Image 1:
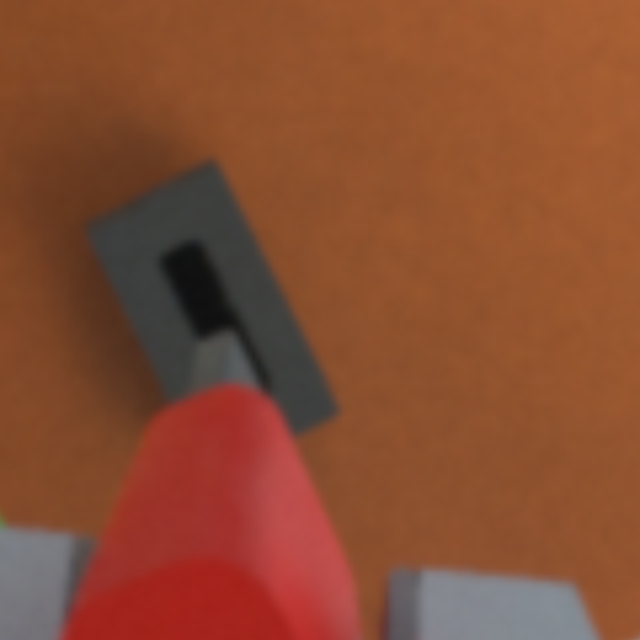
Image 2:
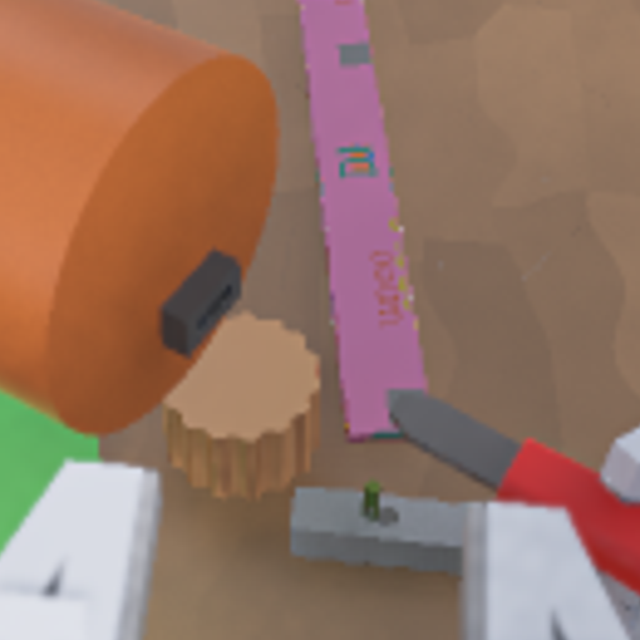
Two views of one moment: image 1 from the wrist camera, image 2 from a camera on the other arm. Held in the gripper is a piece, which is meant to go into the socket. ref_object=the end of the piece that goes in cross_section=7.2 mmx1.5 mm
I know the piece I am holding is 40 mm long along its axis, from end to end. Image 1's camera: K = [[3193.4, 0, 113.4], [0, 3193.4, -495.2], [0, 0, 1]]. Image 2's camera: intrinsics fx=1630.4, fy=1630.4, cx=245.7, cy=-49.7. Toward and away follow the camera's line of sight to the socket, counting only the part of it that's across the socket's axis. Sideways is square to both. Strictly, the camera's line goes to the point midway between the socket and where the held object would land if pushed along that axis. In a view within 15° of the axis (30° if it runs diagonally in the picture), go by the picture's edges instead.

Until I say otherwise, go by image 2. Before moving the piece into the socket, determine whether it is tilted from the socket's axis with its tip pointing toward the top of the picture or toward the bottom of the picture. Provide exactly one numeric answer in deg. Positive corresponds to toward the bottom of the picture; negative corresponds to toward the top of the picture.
-4

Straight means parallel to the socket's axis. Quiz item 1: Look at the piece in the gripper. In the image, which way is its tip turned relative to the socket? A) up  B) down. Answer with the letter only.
A

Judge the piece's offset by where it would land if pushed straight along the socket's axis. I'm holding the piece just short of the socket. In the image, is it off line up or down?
down

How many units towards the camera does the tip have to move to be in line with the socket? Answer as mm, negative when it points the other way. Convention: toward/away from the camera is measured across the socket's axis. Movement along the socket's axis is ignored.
-0.6

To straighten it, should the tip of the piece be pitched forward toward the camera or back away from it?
The tip should be pitched back away from the camera.

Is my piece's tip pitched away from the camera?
No.
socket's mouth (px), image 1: (215, 323)
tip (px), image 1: (255, 400)
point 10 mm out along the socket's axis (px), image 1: (233, 356)
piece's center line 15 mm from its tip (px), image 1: (246, 511)
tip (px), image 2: (394, 404)
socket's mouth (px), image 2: (214, 308)
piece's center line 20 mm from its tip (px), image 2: (540, 486)
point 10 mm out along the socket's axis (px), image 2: (278, 339)
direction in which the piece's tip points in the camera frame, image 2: [-0.85, -0.39, 0.36]
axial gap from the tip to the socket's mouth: 27.8 mm
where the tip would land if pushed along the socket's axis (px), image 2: (209, 315)
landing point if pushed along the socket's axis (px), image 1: (200, 302)

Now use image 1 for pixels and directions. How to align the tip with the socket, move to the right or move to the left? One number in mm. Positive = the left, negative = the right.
-0.7

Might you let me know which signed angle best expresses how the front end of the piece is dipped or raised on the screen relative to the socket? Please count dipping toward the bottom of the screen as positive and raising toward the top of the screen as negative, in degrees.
-5°
